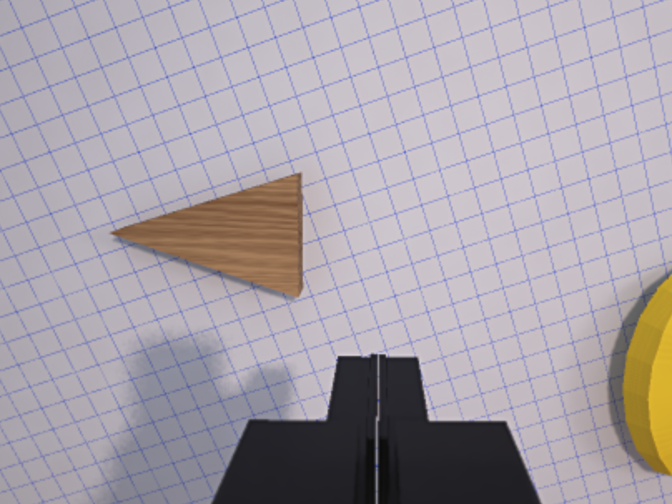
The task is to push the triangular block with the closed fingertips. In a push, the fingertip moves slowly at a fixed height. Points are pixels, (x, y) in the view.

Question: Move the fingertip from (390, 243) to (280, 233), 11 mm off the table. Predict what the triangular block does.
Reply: It slides along with almost no turn.
